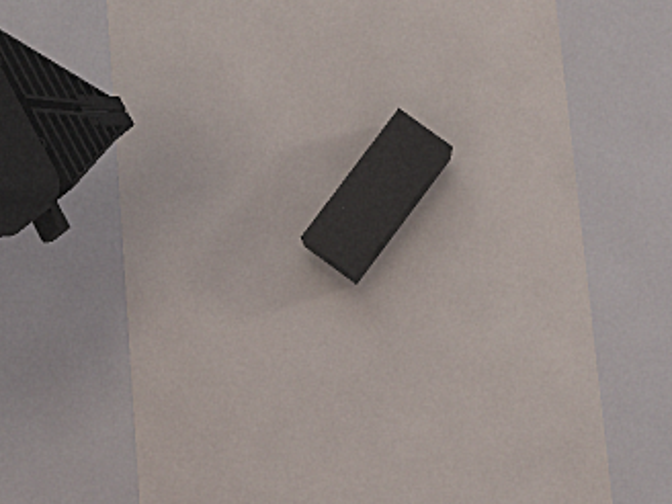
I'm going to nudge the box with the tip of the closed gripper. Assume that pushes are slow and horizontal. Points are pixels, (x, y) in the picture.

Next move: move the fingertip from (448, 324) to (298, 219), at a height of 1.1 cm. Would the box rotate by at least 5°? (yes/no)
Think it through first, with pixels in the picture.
In the picture, it goes mostly left.
The center of mass is at (377, 197).
The push's line passes below the center of mass.
Pushing left, below the center of mass, turns it clockwise.
Answer: yes
